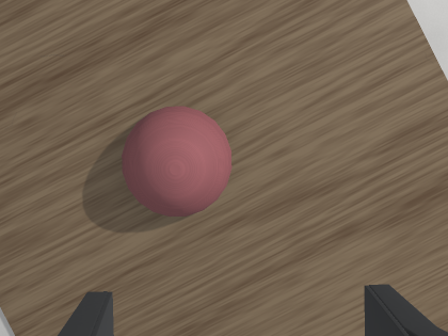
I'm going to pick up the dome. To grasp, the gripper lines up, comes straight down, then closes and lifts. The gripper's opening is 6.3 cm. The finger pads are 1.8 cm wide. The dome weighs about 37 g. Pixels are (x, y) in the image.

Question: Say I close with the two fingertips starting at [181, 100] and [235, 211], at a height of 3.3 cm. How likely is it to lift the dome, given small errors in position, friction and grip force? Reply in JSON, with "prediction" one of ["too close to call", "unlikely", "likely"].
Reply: {"prediction": "unlikely"}
